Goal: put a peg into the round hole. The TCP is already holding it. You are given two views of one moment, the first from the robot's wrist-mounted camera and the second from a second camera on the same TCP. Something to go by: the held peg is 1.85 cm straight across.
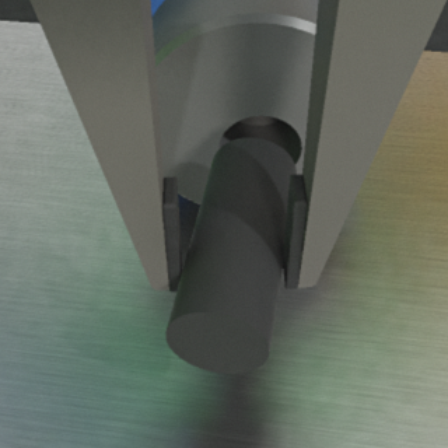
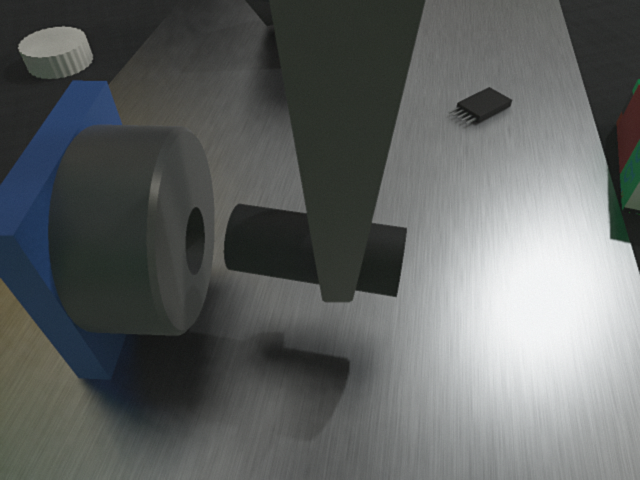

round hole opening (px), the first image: [260, 149]
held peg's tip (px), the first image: [254, 171]
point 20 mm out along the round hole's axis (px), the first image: [261, 210]
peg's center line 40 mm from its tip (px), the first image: [222, 319]
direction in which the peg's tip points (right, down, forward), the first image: [0.18, -0.74, 0.65]
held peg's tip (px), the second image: [235, 236]
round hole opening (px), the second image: [195, 240]
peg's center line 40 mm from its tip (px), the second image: [380, 259]
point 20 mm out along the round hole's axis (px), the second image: [265, 242]
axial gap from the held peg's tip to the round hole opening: 12.2 mm
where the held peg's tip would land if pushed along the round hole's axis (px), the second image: [191, 235]
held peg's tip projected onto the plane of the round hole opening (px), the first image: [253, 135]

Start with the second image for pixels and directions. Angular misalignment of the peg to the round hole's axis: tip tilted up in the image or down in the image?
up

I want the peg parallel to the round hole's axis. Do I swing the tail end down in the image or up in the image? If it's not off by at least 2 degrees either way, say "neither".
up

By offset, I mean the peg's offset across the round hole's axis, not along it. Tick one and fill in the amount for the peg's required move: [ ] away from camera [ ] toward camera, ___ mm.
Away from camera, 4.2 mm

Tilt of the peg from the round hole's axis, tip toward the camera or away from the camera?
away

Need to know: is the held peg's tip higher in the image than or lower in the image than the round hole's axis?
higher

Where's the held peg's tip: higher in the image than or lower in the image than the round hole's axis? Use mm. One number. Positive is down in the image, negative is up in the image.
-1.4

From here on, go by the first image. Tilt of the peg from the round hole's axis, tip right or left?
right

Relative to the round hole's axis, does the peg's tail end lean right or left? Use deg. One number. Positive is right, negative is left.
-9
